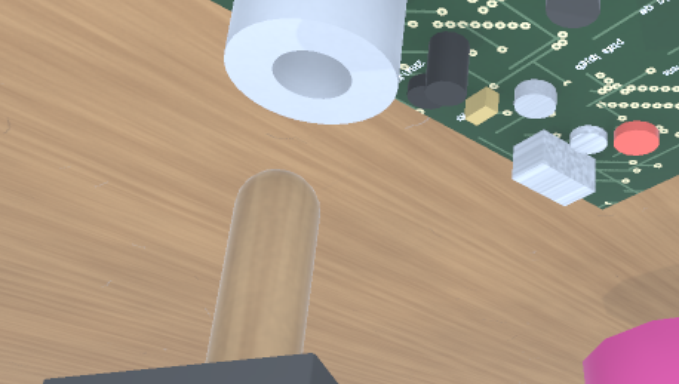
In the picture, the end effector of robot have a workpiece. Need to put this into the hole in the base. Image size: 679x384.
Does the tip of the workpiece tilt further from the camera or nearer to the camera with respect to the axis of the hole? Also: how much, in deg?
8° further

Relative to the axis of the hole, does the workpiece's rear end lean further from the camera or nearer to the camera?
Nearer

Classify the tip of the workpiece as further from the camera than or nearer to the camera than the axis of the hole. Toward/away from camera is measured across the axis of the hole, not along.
Nearer

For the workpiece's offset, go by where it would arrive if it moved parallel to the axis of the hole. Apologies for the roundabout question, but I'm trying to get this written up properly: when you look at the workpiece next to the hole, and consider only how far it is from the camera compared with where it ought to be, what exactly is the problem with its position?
It's too close to the camera

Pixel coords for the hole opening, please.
(312, 75)

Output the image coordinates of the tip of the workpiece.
(282, 178)

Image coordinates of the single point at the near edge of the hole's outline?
(316, 52)

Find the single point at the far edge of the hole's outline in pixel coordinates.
(308, 97)

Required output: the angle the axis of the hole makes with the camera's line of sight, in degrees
55

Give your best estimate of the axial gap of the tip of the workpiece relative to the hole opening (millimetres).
13.9

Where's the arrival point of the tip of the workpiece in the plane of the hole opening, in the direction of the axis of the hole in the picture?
(300, 64)
